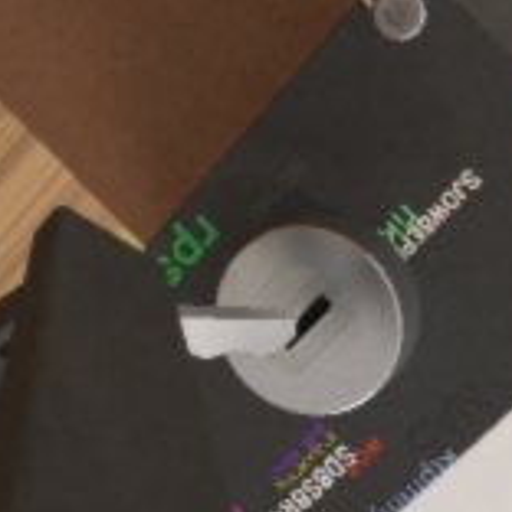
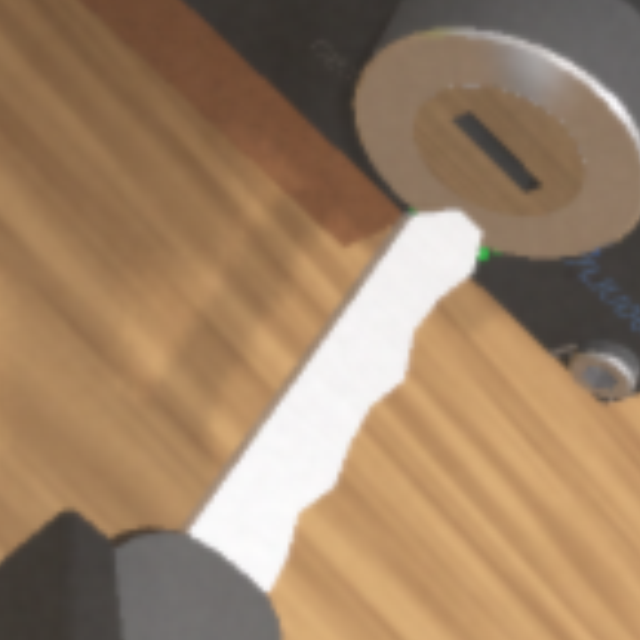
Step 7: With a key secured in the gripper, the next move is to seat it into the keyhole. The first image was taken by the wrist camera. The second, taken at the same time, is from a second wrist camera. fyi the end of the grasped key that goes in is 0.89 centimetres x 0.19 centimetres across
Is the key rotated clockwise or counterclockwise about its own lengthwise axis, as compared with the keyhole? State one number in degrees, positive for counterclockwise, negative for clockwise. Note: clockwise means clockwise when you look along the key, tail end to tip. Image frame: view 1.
-1.6
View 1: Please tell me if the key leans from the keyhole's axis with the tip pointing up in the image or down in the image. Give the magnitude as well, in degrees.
Down, 12.2°
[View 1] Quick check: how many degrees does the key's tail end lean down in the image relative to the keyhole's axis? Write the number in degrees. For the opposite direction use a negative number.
-12.2
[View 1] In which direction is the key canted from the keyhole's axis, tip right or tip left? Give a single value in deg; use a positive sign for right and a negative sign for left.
16.6
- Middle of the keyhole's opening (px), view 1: [305, 322]
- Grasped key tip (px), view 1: [283, 337]
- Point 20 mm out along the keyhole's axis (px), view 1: [249, 362]
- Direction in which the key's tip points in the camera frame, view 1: [0.67, 0.02, 0.74]
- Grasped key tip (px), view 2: [465, 221]
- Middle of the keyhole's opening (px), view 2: [498, 152]
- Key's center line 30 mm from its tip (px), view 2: [254, 520]
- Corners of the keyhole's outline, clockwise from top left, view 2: [451, 119], [470, 110], [544, 185], [525, 193]
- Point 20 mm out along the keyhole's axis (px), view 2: [409, 334]
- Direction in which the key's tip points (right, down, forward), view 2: [0.57, -0.82, 0.11]
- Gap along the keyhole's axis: 7.6 mm
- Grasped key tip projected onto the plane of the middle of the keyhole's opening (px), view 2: [498, 153]
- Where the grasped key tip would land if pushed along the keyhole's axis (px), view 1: [304, 322]
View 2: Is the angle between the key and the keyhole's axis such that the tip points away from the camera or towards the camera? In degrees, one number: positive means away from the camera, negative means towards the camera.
-18.9
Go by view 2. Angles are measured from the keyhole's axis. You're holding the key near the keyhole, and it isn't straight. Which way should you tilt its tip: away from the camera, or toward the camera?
away
